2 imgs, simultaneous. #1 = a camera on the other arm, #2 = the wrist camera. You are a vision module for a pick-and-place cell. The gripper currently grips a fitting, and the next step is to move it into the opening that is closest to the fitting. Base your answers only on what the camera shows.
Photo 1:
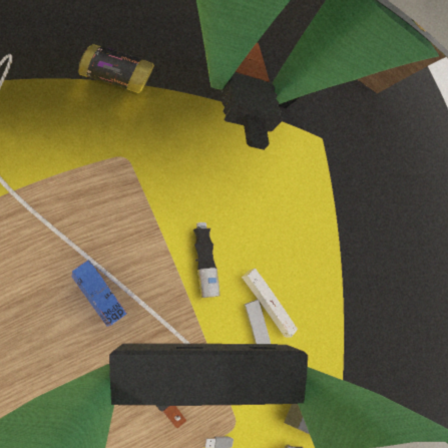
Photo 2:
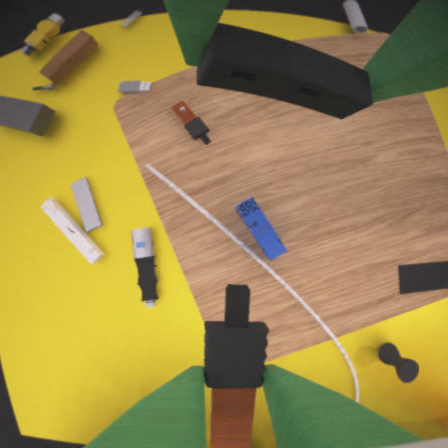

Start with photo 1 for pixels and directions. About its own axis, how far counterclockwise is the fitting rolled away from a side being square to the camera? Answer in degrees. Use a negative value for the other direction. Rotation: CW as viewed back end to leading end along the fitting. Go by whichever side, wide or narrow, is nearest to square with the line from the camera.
32
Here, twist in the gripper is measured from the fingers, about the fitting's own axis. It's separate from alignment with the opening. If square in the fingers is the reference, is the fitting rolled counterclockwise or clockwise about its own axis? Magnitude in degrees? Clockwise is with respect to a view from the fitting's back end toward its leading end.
0°
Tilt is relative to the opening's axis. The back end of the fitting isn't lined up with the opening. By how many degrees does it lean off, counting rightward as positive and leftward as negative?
-3°
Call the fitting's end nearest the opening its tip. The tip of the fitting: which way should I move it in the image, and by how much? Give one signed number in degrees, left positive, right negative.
3°
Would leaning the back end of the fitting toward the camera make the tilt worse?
No
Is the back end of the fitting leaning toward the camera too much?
No
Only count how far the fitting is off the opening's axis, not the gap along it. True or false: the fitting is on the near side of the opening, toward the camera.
False
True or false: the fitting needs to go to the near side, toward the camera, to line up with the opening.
True
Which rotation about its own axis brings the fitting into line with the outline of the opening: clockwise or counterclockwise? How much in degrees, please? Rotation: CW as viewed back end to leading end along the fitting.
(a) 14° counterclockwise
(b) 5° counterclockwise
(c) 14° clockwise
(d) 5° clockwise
c
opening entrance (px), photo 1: (263, 347)
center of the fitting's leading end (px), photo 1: (258, 146)
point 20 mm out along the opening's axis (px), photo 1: (264, 282)
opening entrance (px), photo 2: (244, 76)
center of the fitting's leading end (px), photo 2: (238, 285)
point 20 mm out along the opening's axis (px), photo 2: (245, 128)
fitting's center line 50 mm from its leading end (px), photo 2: (230, 424)
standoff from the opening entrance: 68 mm
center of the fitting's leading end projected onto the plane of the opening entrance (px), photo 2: (238, 80)
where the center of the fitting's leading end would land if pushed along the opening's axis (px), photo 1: (262, 346)
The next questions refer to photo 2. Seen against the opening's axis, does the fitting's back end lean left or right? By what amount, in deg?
left, 1°
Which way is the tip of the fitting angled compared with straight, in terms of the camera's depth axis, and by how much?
Toward the camera, 7°
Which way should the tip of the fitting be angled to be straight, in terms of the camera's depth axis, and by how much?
Away from the camera, 7°
